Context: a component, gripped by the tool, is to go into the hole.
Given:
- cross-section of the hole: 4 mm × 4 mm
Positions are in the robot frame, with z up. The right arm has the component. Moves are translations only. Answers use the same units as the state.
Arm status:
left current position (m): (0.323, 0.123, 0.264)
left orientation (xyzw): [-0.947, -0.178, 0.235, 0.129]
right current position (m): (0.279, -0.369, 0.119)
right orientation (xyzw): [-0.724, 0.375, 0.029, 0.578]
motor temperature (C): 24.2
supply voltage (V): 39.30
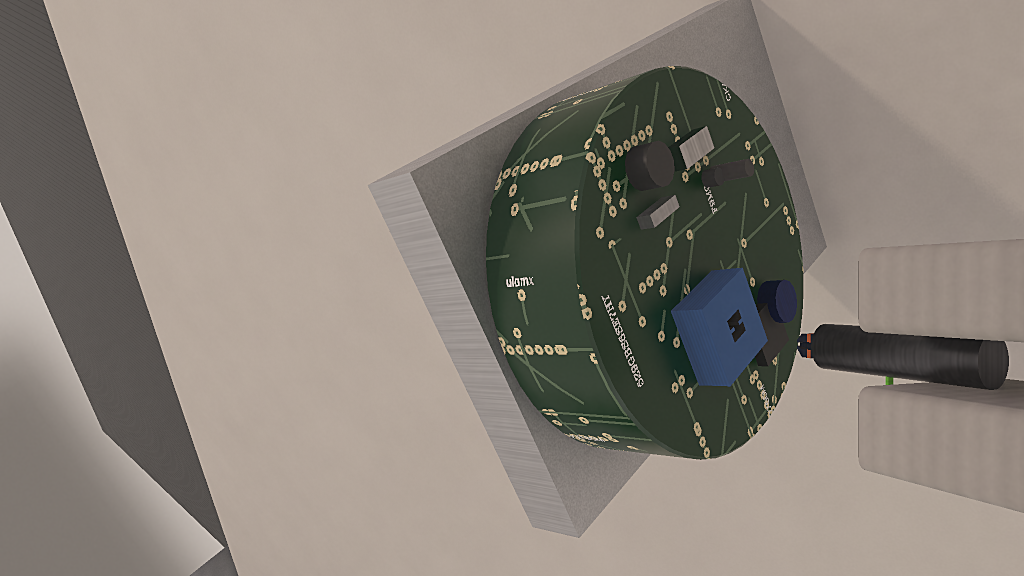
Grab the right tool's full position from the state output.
(0.279, -0.369, 0.119)

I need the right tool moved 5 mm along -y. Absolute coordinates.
(0.279, -0.374, 0.119)
